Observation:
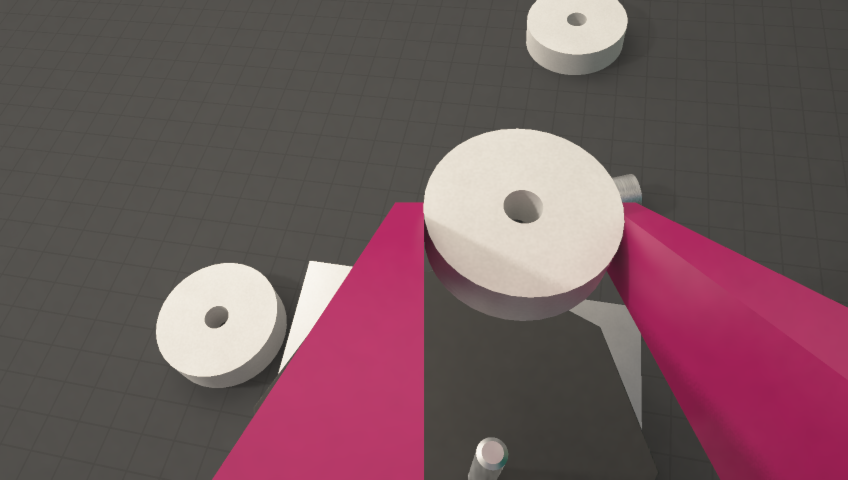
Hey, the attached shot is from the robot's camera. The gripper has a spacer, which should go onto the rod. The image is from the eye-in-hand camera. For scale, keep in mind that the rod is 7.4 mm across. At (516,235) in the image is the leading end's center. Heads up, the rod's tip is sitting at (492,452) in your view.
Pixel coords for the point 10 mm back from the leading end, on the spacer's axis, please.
(521,212)
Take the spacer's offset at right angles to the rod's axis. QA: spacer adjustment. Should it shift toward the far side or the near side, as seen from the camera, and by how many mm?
Near side, 43.7 mm
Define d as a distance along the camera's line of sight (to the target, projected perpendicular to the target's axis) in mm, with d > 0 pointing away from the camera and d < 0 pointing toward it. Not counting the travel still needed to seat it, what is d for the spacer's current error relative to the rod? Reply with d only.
43.7
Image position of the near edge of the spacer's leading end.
(490,316)
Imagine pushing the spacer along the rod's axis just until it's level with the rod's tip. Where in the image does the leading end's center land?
(505,279)
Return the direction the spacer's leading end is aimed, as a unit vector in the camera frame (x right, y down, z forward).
[0.00, 0.50, 0.87]
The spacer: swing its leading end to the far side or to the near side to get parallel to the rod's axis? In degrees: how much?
0°
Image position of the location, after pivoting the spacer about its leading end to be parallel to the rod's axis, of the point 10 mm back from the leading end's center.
(521,212)
